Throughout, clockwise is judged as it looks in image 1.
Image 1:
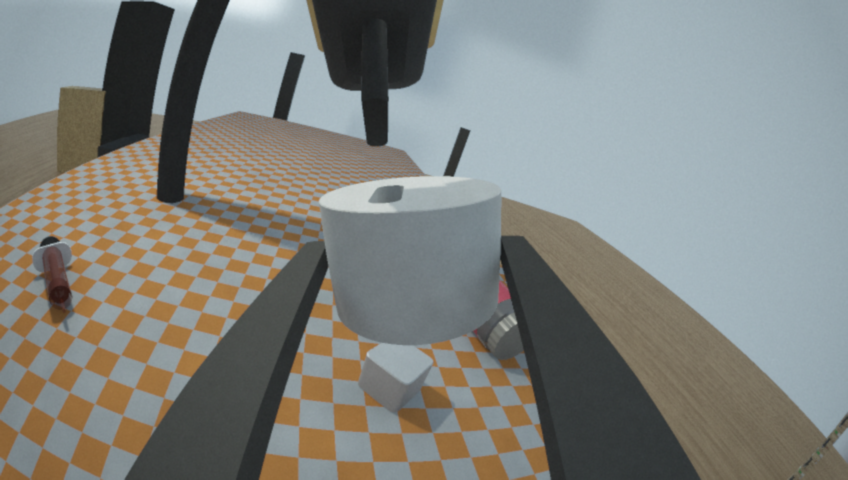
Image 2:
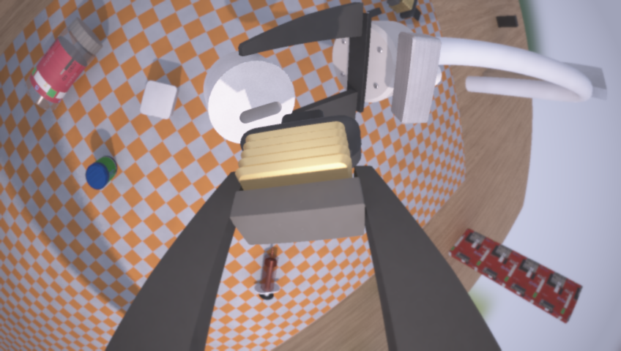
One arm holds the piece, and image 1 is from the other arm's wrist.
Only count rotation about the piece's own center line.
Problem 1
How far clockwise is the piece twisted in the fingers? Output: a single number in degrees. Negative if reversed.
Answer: 7
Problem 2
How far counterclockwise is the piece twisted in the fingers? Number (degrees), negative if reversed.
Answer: -7
